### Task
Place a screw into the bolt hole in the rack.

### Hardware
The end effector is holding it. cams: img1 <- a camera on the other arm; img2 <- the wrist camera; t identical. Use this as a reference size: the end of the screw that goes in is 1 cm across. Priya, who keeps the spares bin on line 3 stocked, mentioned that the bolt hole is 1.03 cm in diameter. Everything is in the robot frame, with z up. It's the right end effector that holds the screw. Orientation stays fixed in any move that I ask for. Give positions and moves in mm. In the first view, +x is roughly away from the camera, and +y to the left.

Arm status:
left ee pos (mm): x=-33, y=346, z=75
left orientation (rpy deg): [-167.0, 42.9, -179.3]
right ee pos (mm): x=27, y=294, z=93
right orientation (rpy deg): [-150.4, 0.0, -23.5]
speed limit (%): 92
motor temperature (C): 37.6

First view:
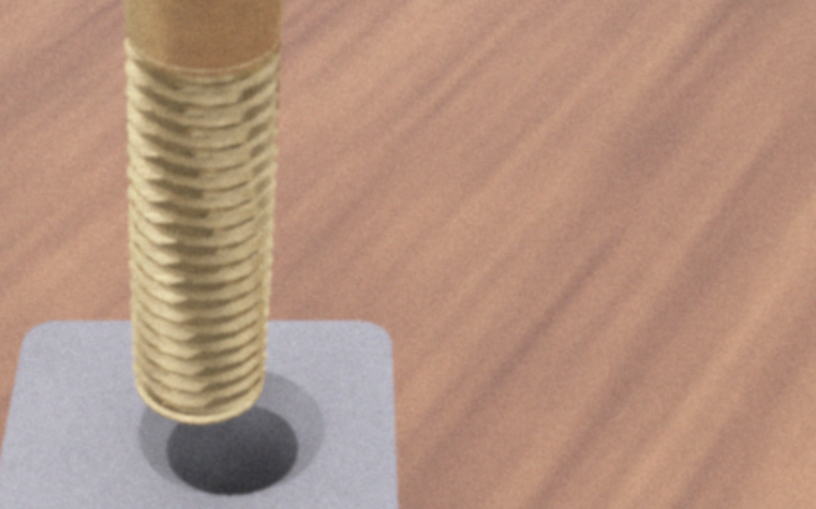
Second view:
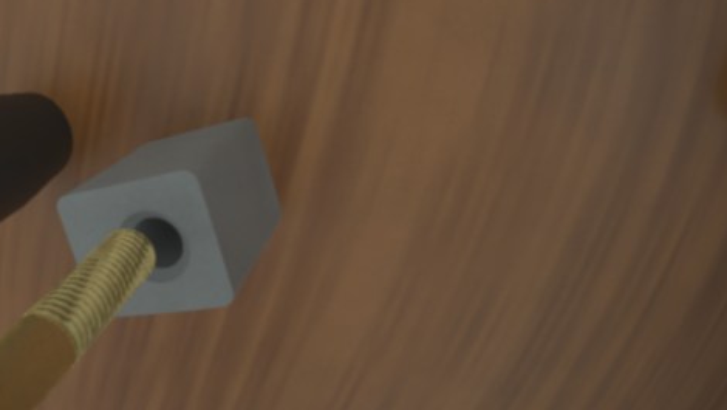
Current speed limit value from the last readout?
92%
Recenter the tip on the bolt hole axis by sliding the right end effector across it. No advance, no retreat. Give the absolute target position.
x=26, y=292, z=93
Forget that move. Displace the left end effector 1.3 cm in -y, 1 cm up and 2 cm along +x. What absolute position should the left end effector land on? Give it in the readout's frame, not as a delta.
x=-13, y=333, z=85
